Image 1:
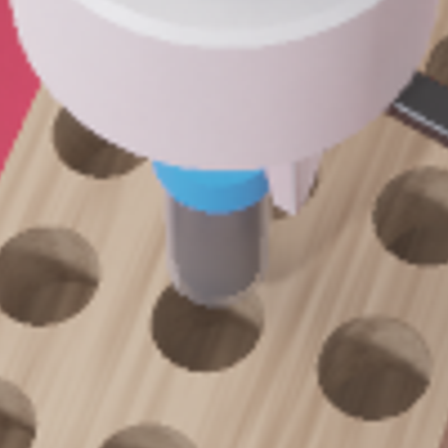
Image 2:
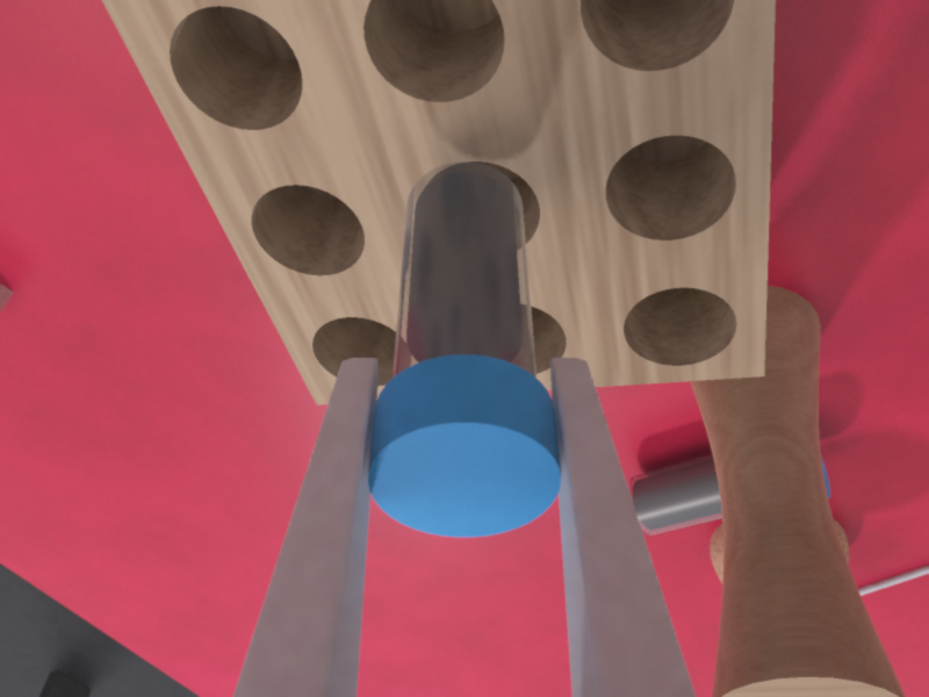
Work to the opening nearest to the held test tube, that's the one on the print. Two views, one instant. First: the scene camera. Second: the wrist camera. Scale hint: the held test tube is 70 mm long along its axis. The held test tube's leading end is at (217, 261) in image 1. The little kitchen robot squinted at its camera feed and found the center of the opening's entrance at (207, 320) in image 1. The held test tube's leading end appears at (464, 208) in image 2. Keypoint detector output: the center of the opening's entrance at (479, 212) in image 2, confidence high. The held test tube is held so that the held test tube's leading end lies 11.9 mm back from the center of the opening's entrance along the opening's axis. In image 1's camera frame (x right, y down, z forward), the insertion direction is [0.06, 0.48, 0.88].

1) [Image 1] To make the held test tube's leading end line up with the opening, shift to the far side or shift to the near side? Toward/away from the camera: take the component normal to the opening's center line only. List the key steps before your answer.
Image 1: leading end at (217, 261), opening at (207, 320)
Image 2: leading end at (464, 208), opening at (479, 212)
Let g be the gap along the axis, d the offset away from image 1's camera, and s the offset to the right in image 1
s ≈ 5.5 mm
In image 1 it looks 12.8 mm out along the axis: 0.44 g + 0.9 d - 0.01 s = 12.8
In image 2 it looks -0.2 mm out along the axis: 0.61 g - 0.49 d - 0.62 s = -0.2
Solving: g = 12.0 mm, d = 8.4 mm
=> Near side
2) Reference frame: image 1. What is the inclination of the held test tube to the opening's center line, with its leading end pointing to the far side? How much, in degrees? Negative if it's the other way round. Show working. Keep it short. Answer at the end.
Leading end at (217, 261)
30 mm back along its center line: (217, 206)
If it were straight, that would be at (203, 201)
The difference has a component of 7.2 px to the near side
At about 3.9 px/mm, that's 7.2 / 3.9 = 1.8 mm
Its rear end leans asin(1.8 / 30) = 3° that way, so its leading end points to the far side
=> 3
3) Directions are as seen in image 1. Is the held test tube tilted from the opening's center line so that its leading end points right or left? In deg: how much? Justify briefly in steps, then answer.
Leading end at (217, 261)
30 mm back along its center line: (217, 206)
If it were straight, that would be at (203, 201)
The difference has a component of 13.0 px right
At about 4.46 px/mm, that's 13.0 / 4.46 = 2.9 mm
Its rear end leans asin(2.9 / 30) = 6° that way, so its leading end points left
=> Left, 6°
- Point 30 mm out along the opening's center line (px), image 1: (193, 263)
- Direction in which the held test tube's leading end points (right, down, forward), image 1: [-0.05, 0.44, 0.89]
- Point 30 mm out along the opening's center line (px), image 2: (464, 304)
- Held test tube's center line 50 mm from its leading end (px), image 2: (464, 387)
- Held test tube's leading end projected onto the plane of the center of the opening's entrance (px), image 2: (470, 175)
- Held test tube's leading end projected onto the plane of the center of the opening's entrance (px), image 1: (222, 284)
